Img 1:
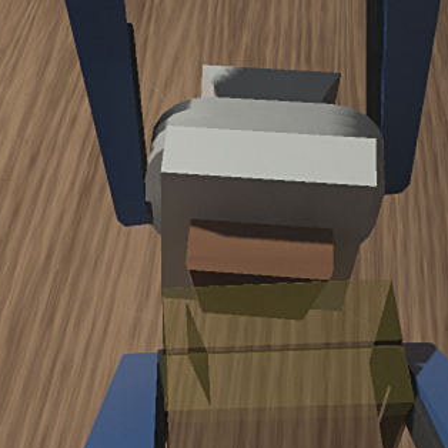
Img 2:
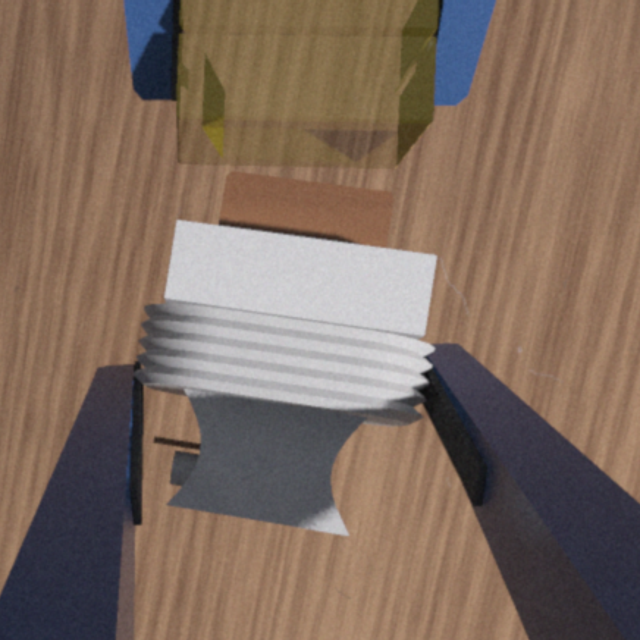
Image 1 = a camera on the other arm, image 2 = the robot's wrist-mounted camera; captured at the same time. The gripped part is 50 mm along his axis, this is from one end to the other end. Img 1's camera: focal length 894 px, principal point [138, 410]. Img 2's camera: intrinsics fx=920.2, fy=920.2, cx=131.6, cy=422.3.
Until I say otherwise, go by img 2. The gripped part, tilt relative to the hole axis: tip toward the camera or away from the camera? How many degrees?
Away, 2 deg

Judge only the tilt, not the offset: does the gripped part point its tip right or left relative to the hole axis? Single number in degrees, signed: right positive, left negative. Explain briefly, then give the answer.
Tip at [306, 192]
30 mm back along its center line: [275, 387]
If it were straight, that would be at [298, 390]
The difference has a component of 23.4 px left
At about 6.71 px/mm, that's 23.4 / 6.71 = 3.5 mm
Its tail end leans asin(3.5 / 30) = 7° that way, so its tip points right
Answer: 7

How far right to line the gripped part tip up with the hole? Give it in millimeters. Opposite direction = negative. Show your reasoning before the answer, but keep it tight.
Tip at [306, 192], hole at [294, 145]
Gap along the axis ≈ 6.8 mm
Pushed straight in, it lands at [308, 147]
Its miss has a component of 14.2 px right
Scale that way ≈ 6.72 px/mm
Offset = 14.2 / 6.72 = 2.1 mm
Answer: -2.1
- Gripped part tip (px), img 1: [255, 296]
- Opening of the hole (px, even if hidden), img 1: [271, 325]
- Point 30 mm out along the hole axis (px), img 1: [258, 194]
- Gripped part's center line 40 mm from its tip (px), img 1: [266, 131]
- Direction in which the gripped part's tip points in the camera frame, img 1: [-0.12, 0.86, -0.50]
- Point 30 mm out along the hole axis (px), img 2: [286, 344]
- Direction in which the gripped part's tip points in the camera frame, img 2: [0.16, -0.99, 0.02]
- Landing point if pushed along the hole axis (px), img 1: [257, 328]
